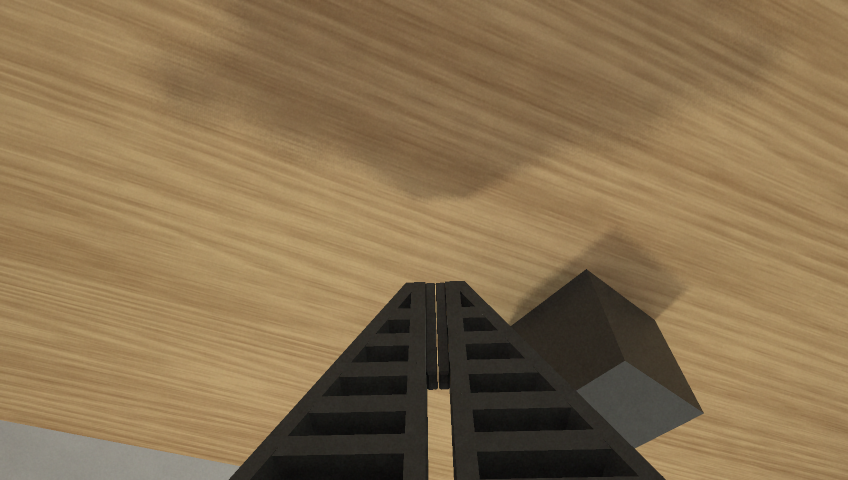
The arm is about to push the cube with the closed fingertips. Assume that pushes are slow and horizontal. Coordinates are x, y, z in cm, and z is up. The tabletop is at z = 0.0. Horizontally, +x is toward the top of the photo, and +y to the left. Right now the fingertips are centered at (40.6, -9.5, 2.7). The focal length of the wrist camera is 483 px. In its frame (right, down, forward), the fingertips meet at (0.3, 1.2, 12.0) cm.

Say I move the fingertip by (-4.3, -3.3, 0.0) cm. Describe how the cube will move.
It slides, and turns counterclockwise by about 25° (seen from above).

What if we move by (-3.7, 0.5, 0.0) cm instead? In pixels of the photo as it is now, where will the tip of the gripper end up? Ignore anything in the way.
(417, 383)

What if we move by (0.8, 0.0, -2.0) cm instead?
(434, 217)

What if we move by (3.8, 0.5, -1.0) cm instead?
(412, 128)

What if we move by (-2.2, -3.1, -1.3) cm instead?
(537, 315)

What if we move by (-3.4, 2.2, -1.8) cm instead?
(363, 329)
